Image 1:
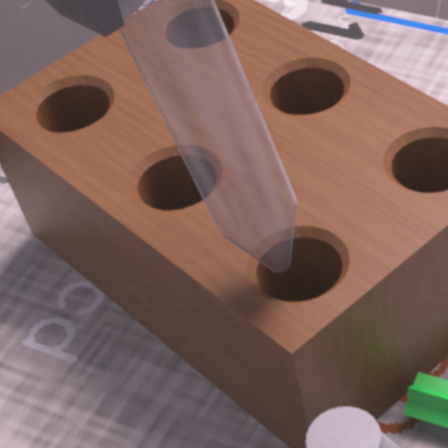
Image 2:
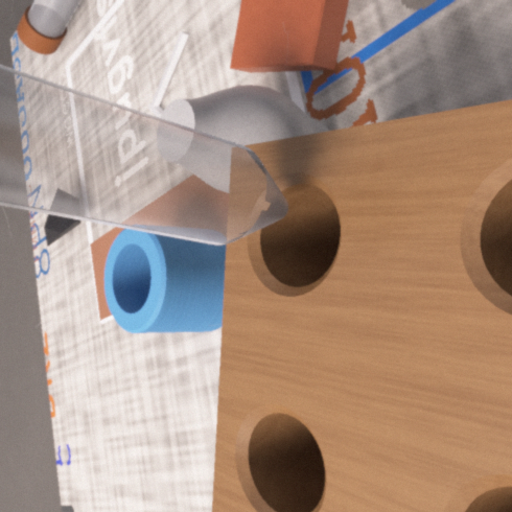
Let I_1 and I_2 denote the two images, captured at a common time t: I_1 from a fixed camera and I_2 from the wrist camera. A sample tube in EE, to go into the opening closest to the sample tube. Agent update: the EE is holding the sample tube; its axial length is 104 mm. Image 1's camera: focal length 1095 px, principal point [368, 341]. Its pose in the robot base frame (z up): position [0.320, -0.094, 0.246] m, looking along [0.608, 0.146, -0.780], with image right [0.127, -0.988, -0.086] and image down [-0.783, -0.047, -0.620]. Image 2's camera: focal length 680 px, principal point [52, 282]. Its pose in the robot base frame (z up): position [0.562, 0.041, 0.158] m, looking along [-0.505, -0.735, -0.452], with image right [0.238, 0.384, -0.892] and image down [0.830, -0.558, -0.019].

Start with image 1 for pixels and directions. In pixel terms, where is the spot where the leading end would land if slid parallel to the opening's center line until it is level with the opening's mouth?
[283, 275]
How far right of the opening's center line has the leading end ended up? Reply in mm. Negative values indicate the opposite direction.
-4.2
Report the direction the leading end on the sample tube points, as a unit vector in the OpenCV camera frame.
[0.26, 0.65, 0.72]
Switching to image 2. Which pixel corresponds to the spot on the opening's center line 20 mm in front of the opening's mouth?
[214, 229]
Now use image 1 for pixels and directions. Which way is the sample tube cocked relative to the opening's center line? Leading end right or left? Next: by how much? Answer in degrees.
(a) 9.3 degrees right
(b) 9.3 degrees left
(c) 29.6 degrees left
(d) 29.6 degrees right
a
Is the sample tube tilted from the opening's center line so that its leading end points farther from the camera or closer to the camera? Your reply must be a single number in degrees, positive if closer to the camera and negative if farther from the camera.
5.5
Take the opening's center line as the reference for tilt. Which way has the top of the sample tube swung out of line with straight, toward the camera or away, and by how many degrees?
Away from the camera, 5.5°
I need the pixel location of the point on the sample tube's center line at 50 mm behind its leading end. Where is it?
[203, 96]
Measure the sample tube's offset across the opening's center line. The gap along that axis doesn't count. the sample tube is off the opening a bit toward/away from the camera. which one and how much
toward, 3.1 mm
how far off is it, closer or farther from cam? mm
closer, 3.1 mm
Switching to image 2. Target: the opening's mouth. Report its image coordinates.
[290, 235]
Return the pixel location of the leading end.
[278, 208]
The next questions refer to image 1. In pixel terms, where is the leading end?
[280, 265]
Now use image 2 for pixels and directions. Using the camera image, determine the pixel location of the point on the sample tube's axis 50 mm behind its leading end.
[89, 160]
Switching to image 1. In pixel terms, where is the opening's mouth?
[298, 263]
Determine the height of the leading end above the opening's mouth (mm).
3.7 mm
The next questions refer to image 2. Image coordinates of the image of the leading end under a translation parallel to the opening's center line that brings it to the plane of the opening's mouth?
[291, 209]
